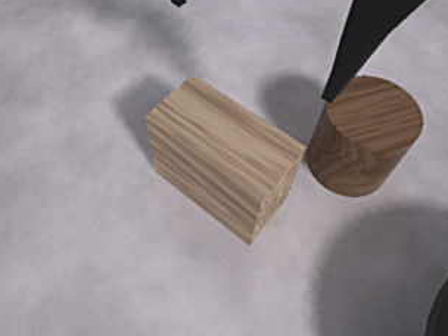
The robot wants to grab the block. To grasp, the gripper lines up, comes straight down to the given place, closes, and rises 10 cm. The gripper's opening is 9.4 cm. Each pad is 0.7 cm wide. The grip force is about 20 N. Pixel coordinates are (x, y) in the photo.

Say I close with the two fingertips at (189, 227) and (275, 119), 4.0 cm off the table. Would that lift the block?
Yes.
